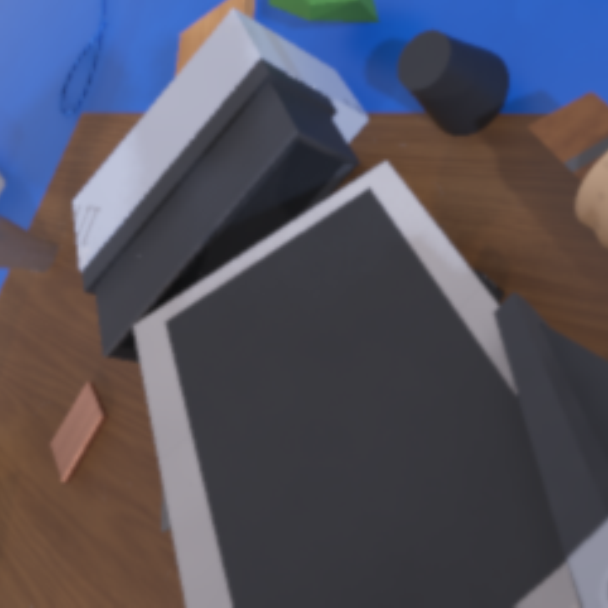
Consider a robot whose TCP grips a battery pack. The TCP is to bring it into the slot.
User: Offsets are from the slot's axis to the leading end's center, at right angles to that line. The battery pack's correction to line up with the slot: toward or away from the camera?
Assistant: Away
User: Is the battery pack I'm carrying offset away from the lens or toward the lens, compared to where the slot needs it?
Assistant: It's offset toward the lens.
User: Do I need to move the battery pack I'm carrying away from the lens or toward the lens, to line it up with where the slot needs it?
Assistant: I need to move it away from the lens.
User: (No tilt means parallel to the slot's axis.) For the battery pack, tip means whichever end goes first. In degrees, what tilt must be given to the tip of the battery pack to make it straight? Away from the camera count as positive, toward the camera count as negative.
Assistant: -4°
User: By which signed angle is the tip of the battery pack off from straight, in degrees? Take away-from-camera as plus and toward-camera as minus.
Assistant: +4°
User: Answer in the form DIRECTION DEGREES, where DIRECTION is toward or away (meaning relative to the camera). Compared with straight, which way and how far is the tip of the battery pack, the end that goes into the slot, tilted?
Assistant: away 4
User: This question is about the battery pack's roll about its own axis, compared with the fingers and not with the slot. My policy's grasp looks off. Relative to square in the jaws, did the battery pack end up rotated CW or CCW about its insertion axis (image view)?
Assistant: CW
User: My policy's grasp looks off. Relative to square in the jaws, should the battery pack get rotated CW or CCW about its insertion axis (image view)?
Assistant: CCW
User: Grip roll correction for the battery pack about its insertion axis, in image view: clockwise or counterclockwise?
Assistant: counterclockwise
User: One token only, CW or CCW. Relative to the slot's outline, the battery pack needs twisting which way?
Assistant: CCW
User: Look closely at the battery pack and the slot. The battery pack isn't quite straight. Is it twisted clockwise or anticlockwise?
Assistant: clockwise
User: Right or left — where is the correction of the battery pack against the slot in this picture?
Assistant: Left
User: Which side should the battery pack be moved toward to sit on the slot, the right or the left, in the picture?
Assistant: left
